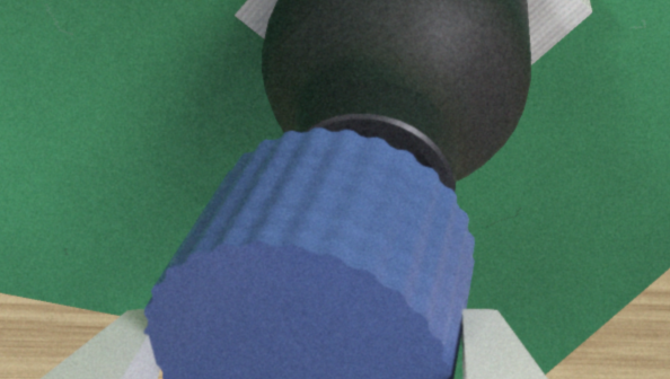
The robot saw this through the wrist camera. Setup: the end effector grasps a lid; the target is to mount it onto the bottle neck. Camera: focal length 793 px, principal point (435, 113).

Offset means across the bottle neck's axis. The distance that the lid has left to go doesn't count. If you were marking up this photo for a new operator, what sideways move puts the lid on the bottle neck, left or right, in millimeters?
Right, 1.7 mm

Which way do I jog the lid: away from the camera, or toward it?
away

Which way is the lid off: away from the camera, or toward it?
toward

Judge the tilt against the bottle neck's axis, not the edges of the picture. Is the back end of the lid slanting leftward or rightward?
It slants leftward.

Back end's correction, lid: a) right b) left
a
